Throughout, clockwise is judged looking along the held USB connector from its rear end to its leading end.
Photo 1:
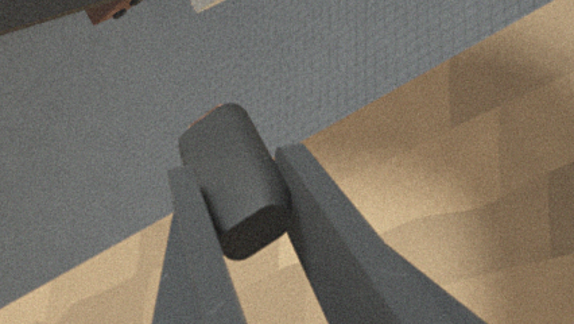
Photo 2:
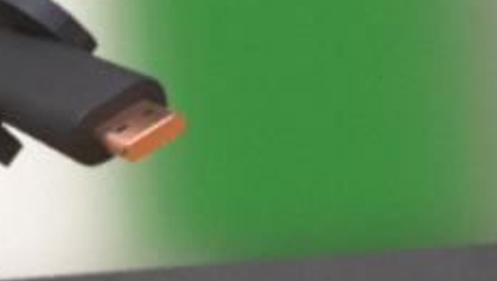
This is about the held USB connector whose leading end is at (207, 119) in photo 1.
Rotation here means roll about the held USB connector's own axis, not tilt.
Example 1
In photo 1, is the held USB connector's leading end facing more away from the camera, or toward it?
Away

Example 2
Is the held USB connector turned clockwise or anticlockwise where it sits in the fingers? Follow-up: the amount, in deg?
Anticlockwise, 26°

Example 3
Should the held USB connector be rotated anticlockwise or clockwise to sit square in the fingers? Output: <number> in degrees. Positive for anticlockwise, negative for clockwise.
-26
